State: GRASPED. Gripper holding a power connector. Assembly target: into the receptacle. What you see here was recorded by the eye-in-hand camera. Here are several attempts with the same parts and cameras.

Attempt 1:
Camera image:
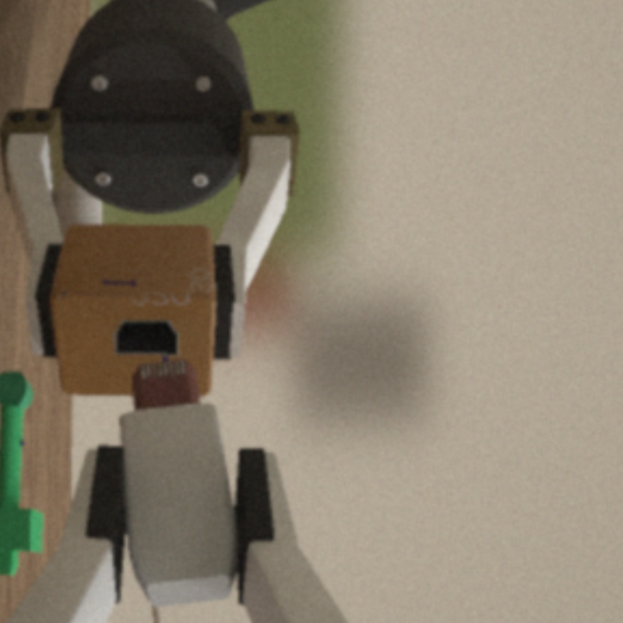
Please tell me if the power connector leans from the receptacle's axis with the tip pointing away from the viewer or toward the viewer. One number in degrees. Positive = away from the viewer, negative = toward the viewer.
-7
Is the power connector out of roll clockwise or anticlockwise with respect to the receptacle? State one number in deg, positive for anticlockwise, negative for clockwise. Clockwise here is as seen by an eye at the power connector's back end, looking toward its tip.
4
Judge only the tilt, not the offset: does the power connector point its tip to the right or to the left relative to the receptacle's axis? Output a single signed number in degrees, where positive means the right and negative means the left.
-6
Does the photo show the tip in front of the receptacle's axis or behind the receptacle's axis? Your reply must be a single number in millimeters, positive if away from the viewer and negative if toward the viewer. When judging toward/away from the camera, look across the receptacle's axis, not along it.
-0.7
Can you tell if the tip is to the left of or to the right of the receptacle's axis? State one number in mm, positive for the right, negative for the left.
4.0
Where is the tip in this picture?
(163, 375)
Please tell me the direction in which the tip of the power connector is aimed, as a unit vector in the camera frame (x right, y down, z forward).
[-0.12, -0.67, 0.73]

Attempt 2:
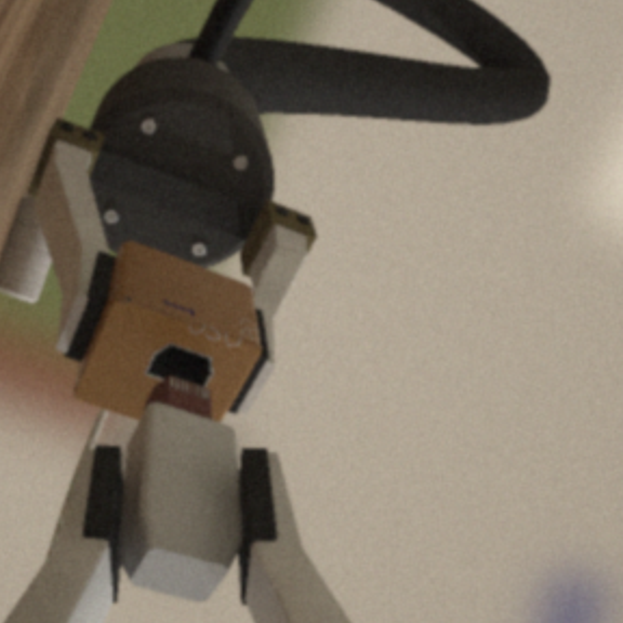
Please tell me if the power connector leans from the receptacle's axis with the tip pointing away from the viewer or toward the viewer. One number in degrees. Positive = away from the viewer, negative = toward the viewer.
0
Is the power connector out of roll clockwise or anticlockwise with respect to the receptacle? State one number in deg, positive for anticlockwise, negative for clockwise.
0
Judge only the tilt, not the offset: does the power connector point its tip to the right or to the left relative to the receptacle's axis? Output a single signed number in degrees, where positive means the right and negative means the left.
0
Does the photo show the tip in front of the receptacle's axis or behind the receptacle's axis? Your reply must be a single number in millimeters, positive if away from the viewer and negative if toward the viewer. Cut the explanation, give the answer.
0.0
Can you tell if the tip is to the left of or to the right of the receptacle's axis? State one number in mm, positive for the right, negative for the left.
0.0
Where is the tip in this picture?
(181, 397)
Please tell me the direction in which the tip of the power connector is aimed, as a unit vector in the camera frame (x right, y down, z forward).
[-0.01, -0.47, 0.88]

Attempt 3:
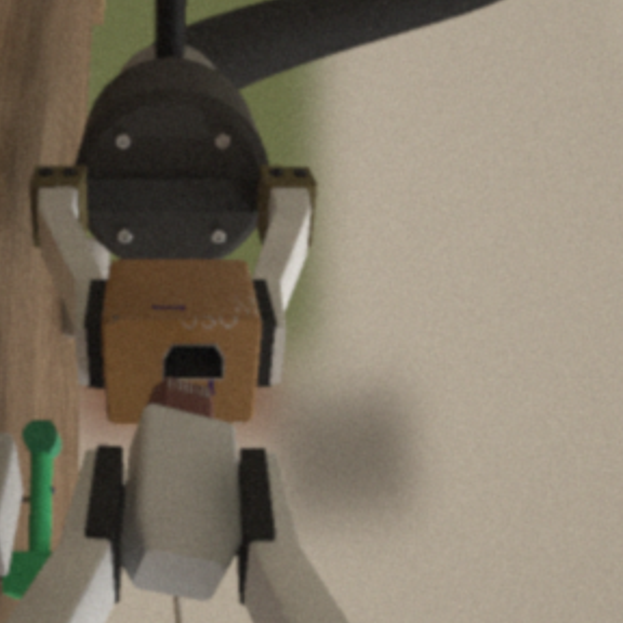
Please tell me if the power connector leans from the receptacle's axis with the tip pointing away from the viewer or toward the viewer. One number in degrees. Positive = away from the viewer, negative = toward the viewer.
0
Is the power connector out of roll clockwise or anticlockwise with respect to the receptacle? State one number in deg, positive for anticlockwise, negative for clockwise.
-17
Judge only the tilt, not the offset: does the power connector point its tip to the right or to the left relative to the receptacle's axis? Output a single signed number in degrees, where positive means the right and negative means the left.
2
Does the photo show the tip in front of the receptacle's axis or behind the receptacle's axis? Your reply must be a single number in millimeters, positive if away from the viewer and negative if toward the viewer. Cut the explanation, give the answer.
-0.4
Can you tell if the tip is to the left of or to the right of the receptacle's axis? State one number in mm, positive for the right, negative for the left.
-3.0
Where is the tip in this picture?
(182, 397)
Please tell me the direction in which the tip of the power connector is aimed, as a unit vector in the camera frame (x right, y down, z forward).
[-0.01, -0.47, 0.88]

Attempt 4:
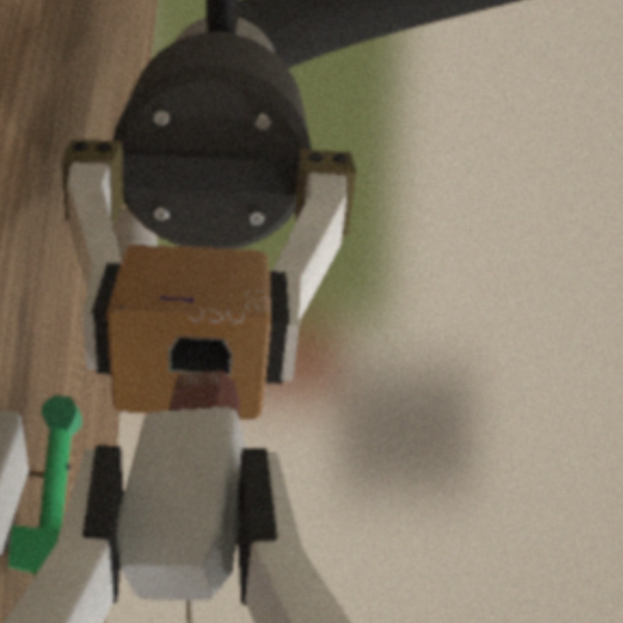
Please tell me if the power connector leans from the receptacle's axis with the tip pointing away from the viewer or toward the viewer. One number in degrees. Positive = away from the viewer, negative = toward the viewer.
-4
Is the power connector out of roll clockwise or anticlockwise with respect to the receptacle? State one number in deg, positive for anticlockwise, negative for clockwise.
14
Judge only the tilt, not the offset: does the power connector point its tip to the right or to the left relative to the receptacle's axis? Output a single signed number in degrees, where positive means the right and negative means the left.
4
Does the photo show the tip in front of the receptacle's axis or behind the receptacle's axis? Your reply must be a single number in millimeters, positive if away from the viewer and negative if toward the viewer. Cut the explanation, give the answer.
-0.2
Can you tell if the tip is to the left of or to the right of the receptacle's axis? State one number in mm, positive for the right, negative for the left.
1.7
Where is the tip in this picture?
(205, 388)
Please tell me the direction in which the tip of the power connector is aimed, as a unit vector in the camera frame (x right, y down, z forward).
[0.13, -0.56, 0.82]

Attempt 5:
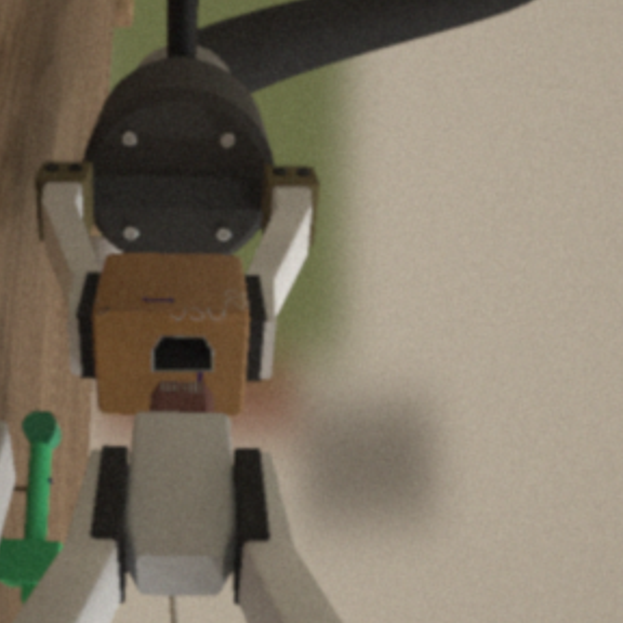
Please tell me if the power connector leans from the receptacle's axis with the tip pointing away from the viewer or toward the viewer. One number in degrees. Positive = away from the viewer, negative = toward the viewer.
0
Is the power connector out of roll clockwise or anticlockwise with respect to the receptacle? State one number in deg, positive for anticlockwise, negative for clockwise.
0
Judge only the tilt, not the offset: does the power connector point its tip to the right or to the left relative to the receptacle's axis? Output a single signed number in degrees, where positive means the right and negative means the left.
0
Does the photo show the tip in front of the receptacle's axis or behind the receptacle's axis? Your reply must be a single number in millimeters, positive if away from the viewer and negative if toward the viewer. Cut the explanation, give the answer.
0.0
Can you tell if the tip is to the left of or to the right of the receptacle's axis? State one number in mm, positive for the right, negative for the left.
0.0
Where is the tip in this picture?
(181, 397)
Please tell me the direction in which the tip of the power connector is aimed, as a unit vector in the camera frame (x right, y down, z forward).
[-0.01, -0.47, 0.88]

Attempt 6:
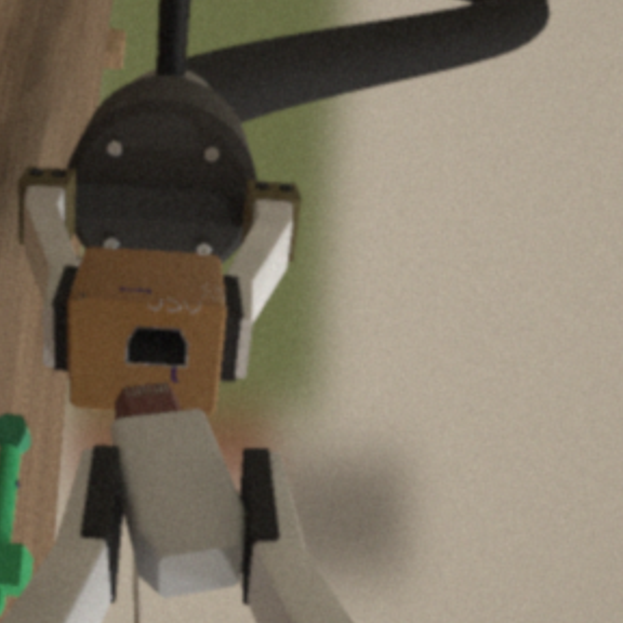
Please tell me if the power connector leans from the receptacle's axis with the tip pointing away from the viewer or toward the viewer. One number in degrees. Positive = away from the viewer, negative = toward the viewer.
-2
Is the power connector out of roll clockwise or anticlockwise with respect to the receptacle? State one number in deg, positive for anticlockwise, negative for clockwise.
3
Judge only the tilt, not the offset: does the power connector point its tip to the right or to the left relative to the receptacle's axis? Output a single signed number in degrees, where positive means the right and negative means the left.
-13
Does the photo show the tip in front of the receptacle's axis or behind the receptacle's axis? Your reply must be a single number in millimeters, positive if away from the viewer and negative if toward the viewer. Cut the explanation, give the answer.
4.2
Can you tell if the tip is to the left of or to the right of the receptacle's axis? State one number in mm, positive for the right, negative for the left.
-1.7
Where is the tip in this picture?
(145, 401)
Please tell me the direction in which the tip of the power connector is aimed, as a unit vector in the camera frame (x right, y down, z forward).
[-0.24, -0.44, 0.86]

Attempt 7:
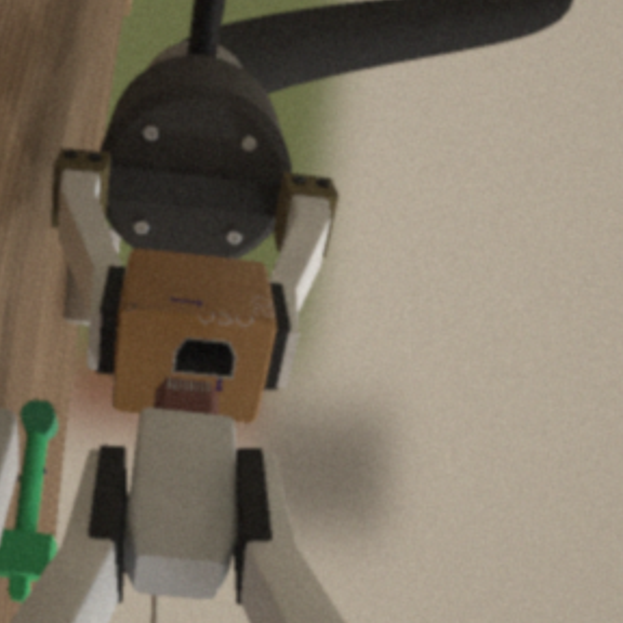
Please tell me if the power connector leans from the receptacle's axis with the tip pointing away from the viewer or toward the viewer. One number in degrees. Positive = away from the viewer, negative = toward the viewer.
-1
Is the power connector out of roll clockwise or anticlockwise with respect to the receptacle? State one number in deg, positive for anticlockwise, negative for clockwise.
0
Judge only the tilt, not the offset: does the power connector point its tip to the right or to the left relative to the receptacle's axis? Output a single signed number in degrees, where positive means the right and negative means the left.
1
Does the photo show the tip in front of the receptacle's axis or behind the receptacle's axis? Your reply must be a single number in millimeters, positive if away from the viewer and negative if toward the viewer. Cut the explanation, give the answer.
-0.6
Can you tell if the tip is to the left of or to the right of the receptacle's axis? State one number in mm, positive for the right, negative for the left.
-4.1
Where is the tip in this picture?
(186, 395)
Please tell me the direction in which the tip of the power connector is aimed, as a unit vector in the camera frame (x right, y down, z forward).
[0.02, -0.49, 0.87]

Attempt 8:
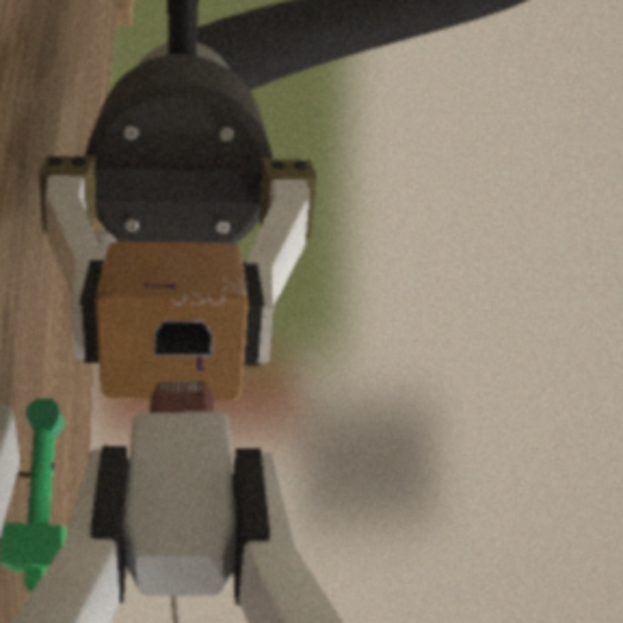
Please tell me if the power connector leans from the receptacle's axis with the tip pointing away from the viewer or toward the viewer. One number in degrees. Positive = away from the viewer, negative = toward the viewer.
0
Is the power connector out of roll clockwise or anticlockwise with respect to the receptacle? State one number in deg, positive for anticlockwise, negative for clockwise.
2
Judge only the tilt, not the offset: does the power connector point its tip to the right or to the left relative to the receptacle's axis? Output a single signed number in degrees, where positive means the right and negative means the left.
0
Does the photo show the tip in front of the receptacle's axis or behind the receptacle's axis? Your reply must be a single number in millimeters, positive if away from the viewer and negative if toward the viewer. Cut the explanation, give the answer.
0.0
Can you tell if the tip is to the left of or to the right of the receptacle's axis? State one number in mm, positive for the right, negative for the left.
0.0
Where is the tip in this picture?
(182, 397)
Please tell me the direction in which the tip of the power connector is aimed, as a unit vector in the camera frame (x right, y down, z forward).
[-0.01, -0.47, 0.88]
